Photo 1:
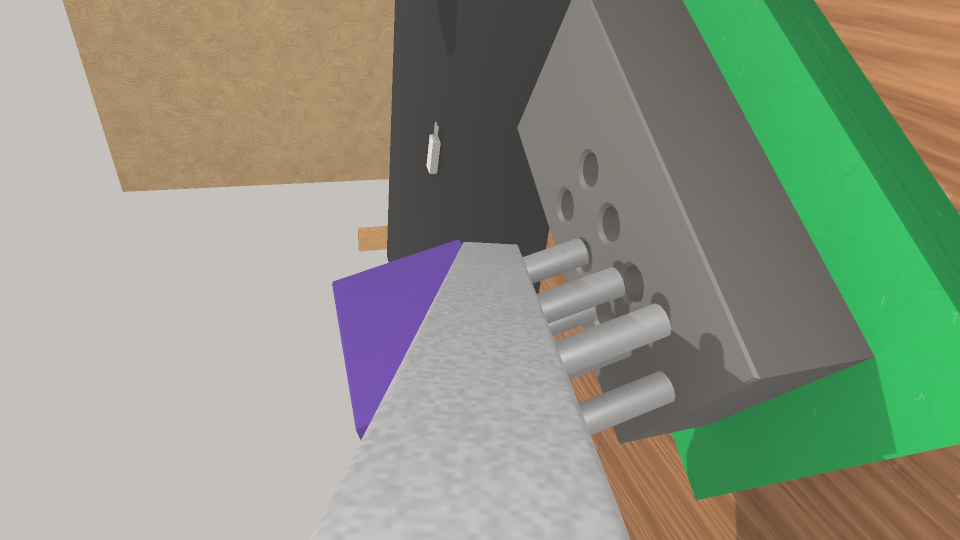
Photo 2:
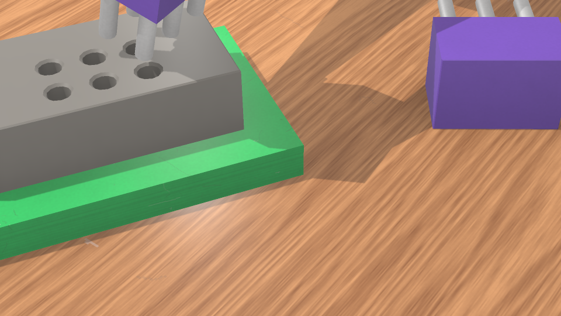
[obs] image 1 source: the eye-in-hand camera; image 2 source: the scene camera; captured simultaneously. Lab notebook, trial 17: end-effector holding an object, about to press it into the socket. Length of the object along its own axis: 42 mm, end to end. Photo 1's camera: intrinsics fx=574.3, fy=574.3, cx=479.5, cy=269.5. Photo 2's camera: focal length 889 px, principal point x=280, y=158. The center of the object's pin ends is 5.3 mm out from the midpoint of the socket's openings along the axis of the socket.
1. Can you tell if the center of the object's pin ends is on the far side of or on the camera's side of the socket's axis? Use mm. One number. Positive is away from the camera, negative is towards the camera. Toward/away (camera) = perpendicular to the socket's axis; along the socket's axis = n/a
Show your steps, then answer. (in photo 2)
Photo 2: leading end at x=152, y=21, socket at x=98, y=68
Photo 1: leading end at x=620, y=313, socket at x=594, y=241
Let g be the gap along the axis, d the offset away from photo 2's camera, and s the offset to the right in photo 2
s ≈ 16.0 mm
In photo 2 it looks 10.4 mm out along the axis: 0.83 g + 0.56 d - 0.02 s = 10.4
In photo 1 it looks -3.1 mm out along the axis: 0.87 g - 0.47 d - 0.15 s = -3.1
Solving: g = 5.3 mm, d = 11.3 mm
Answer: 11.3

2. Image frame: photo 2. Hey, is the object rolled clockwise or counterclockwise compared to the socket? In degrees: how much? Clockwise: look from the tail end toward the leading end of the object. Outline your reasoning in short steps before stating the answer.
Across its leading end, its midline runs from x=130, y=8 to x=175, y=35
Matched to the socket, that would run from x=144, y=3 to x=160, y=40
So it's rolled about 38° counterclockwise
Answer: 38° counterclockwise

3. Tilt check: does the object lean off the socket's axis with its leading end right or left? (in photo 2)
left

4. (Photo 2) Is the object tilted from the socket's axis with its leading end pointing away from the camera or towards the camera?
away
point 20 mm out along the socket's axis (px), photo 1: x=494, y=250
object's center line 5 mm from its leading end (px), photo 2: x=154, y=7
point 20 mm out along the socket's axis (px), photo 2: x=87, y=3
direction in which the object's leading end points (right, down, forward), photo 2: [-0.20, 0.63, 0.75]
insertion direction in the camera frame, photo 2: [0.01, 0.76, 0.65]
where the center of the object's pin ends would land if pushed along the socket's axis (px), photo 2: x=154, y=37
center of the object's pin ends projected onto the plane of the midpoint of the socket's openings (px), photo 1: x=649, y=309
